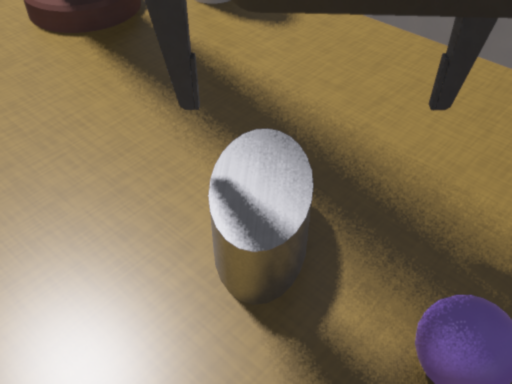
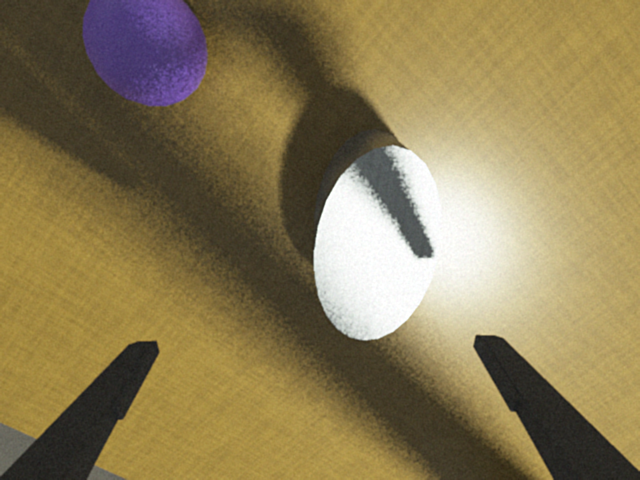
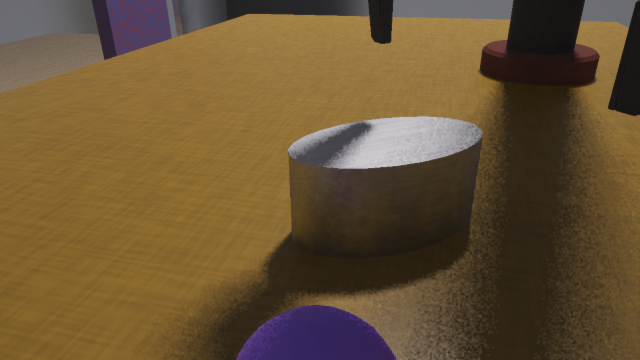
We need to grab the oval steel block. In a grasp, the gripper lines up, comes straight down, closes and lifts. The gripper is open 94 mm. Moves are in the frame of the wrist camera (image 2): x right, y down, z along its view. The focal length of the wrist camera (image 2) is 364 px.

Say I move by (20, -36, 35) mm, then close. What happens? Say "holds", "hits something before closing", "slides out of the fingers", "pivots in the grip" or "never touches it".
holds

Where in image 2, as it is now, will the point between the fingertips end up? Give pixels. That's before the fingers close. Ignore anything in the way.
(368, 227)
